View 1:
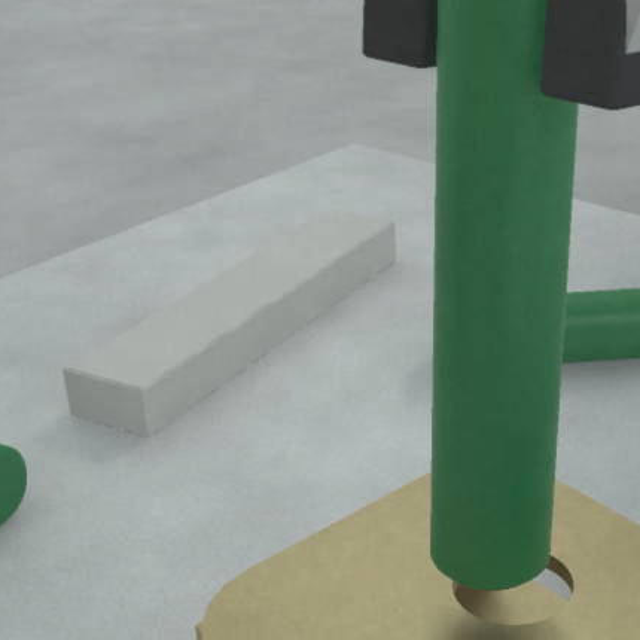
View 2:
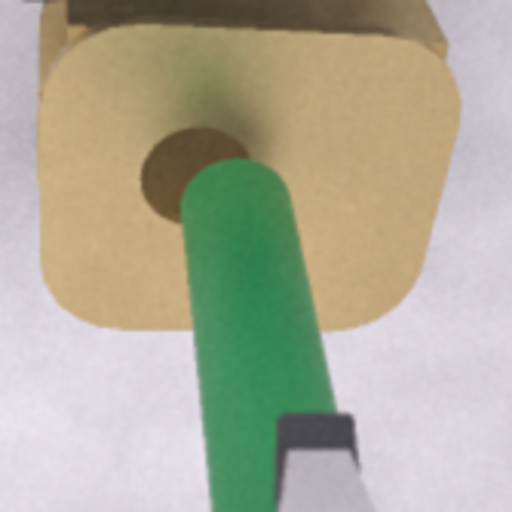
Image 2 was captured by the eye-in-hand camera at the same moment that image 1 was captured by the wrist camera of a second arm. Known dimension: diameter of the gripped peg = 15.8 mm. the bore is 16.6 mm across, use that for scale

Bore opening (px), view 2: (196, 178)
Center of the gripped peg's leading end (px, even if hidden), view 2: (235, 203)
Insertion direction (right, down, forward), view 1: [0.01, 0.91, 0.42]
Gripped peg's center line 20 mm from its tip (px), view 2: (248, 285)
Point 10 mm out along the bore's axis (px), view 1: (512, 523)

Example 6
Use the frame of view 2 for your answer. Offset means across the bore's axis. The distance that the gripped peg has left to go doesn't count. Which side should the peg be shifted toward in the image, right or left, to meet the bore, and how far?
Left, 5 mm

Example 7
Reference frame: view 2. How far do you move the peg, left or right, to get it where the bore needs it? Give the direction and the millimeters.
5 mm left
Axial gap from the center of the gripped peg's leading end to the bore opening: 7 mm

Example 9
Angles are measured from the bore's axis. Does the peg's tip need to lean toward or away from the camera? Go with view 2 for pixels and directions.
It needs to lean toward the camera.

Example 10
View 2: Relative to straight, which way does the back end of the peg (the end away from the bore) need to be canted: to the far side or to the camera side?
Far side
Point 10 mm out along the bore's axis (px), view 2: (204, 216)

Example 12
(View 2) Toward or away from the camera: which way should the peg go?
Toward the camera

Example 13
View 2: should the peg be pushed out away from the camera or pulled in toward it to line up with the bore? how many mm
pulled in toward the camera, 1 mm
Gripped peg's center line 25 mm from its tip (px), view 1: (496, 392)
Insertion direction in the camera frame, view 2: [-0.12, -0.70, 0.71]
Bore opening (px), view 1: (513, 583)

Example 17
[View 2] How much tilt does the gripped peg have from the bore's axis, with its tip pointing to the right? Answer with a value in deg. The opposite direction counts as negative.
2
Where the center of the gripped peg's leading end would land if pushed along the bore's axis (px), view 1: (490, 601)
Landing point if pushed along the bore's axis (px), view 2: (229, 176)
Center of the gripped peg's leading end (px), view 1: (489, 558)
